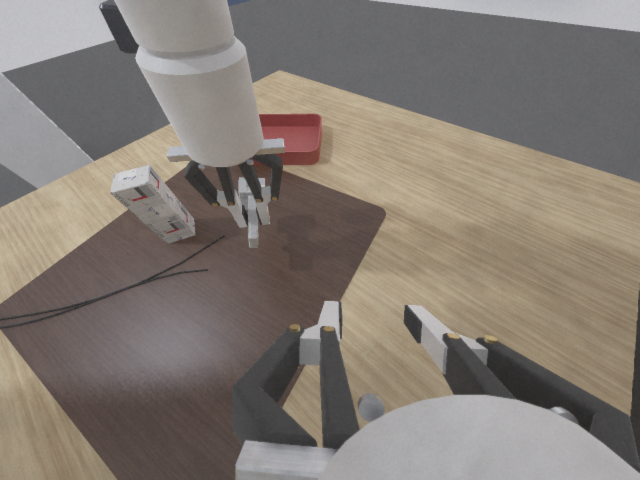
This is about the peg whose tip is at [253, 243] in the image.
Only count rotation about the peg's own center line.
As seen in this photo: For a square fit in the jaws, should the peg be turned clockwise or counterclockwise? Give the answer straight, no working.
counterclockwise
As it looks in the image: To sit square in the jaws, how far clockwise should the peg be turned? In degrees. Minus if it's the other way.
-9
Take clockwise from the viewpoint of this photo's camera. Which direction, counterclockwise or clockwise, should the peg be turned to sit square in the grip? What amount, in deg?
counterclockwise, 9°
